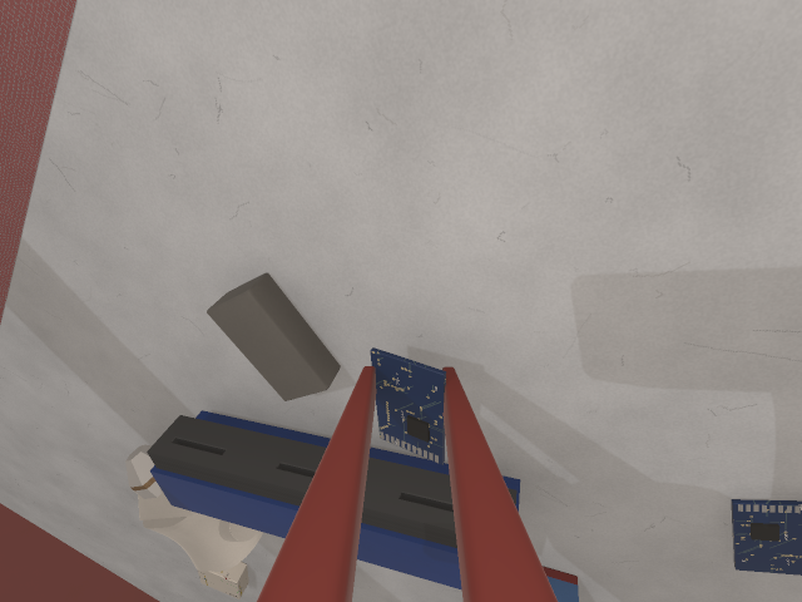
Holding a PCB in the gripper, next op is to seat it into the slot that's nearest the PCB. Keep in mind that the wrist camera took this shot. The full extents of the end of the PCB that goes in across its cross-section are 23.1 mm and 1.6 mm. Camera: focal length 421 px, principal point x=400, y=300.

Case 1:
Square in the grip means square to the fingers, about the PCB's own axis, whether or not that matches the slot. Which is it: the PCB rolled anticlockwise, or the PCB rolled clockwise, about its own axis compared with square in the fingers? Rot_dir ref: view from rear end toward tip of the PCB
clockwise
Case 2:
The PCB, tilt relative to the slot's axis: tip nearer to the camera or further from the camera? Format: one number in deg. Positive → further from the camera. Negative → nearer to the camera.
0
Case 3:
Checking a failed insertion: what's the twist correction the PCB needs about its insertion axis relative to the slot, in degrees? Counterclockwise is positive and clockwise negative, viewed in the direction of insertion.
13°
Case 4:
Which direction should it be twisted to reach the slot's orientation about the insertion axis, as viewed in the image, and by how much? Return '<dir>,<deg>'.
counterclockwise,13
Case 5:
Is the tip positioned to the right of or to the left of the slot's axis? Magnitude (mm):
left, 7 mm
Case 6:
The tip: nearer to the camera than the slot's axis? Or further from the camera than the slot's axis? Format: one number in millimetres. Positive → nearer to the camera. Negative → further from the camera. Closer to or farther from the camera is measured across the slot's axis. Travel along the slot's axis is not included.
-7
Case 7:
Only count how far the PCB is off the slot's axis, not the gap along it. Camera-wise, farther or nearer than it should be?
Farther
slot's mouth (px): x=434, y=503
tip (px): x=411, y=449
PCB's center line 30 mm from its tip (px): x=408, y=384
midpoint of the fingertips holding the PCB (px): x=408, y=380
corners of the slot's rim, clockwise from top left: x=401, y=491, x=470, y=508, x=469, y=515, x=399, y=498
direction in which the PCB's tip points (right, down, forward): [0.05, 0.83, 0.56]
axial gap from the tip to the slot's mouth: 19 mm
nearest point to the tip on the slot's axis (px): x=434, y=469
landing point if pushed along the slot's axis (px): x=413, y=483
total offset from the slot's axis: 10 mm
